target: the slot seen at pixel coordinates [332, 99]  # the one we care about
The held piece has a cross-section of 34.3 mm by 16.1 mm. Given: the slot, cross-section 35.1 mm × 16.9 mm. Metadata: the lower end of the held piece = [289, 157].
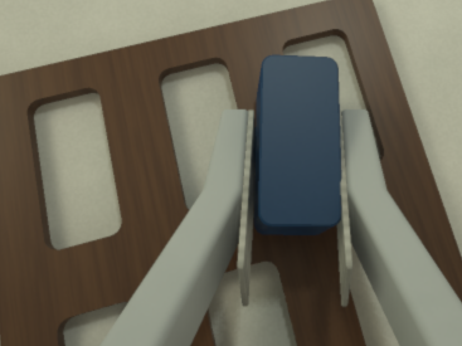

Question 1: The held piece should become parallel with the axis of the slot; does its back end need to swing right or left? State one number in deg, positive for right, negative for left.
-3
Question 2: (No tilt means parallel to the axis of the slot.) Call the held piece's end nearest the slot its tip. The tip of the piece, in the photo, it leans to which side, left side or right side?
left
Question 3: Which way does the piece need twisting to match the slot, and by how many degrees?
Counterclockwise, 15°
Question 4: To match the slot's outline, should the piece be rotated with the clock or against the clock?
against
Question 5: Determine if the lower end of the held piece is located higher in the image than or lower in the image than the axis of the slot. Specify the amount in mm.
14.6 mm lower
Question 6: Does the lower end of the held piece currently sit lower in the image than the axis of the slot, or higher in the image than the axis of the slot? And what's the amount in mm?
14.6 mm lower
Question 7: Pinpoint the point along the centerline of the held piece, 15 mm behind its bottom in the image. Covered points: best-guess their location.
[296, 143]
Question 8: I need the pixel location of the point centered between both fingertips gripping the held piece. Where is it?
[294, 131]
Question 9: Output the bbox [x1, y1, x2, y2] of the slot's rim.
[279, 26, 387, 179]
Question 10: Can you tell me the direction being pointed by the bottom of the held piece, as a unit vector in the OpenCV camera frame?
[-0.10, 0.35, 0.93]
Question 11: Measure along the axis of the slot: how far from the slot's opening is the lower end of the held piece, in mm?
1.7 mm
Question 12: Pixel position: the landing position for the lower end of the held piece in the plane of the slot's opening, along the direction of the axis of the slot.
[289, 159]
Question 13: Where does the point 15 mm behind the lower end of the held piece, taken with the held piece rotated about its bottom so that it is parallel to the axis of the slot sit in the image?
[293, 144]
